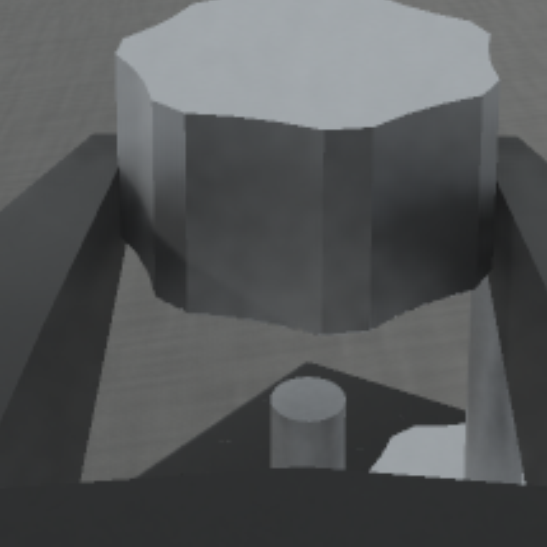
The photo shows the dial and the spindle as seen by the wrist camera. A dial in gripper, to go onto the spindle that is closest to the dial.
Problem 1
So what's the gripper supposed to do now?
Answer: It's lined up and straight, so slide it straight on.
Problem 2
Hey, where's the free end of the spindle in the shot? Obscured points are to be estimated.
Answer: (308, 398)
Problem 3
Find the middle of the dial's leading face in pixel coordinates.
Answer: (309, 234)
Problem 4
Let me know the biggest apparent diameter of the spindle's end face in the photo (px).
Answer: 75 px
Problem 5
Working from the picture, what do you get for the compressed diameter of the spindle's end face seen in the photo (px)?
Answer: 44 px
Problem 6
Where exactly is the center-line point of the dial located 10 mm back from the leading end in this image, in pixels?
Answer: (310, 121)
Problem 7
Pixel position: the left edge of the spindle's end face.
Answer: (270, 398)
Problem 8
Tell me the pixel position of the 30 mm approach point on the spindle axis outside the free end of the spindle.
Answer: (310, 65)
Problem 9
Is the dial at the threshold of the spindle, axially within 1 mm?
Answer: No
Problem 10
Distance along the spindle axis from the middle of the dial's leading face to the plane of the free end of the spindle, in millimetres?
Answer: 15.3 mm
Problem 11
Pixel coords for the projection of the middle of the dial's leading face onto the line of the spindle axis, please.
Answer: (309, 234)
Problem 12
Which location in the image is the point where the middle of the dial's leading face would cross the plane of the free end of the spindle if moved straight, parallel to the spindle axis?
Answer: (307, 399)
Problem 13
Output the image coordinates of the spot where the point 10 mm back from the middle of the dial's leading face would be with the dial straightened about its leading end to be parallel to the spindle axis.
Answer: (310, 121)
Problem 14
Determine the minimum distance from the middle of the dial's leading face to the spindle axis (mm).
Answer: 0.1 mm
